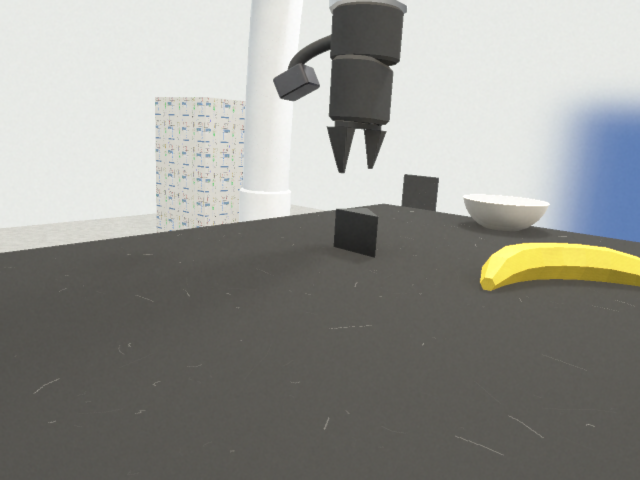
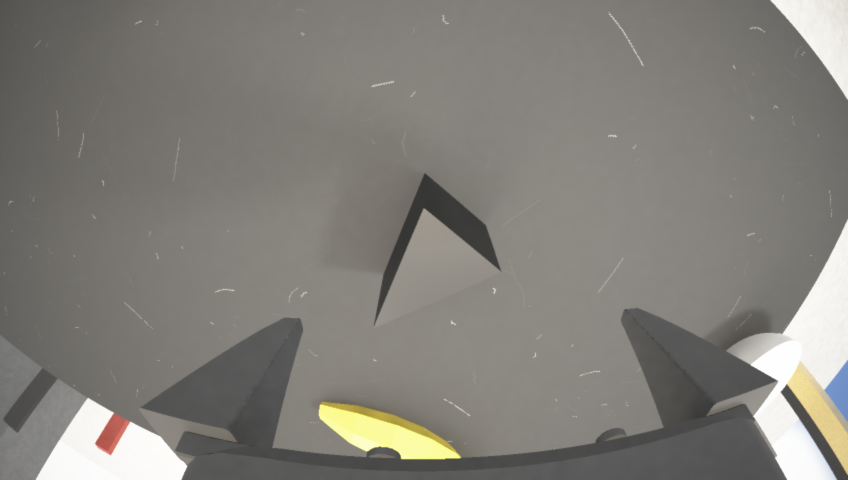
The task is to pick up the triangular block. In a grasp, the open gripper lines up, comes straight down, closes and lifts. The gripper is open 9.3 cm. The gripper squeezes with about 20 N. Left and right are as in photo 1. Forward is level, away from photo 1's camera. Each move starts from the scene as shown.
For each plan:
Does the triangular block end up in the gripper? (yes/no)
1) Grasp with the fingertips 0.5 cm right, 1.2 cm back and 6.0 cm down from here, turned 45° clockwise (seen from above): yes
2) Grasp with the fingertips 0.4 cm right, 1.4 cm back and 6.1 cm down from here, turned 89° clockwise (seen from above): yes
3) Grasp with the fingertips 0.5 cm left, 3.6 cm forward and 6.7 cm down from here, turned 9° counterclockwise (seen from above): no
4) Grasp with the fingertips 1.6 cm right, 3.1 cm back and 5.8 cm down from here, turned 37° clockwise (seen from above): yes
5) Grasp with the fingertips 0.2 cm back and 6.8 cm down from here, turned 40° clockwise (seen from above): yes
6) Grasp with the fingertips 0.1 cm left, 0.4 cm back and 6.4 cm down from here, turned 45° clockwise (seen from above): yes
